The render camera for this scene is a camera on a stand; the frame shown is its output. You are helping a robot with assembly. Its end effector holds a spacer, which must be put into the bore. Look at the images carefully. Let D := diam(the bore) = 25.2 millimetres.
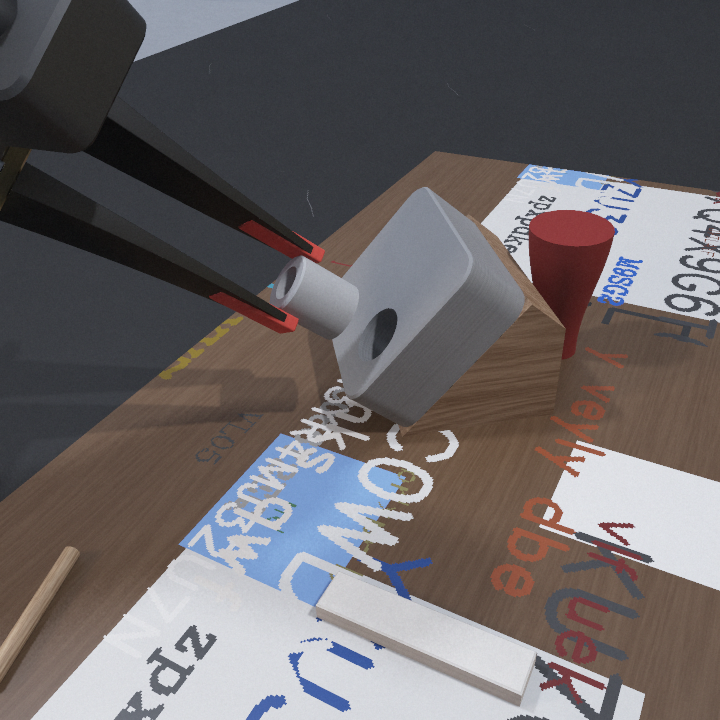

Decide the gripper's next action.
It's lined up and straight, so guide it straight in.
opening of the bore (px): [377, 334]
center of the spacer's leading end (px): [340, 312]
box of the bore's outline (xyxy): [358, 308, 397, 361]
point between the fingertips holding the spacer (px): [302, 292]
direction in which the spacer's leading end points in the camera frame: [0.78, 0.40, 0.49]
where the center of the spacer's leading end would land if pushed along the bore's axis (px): [377, 334]
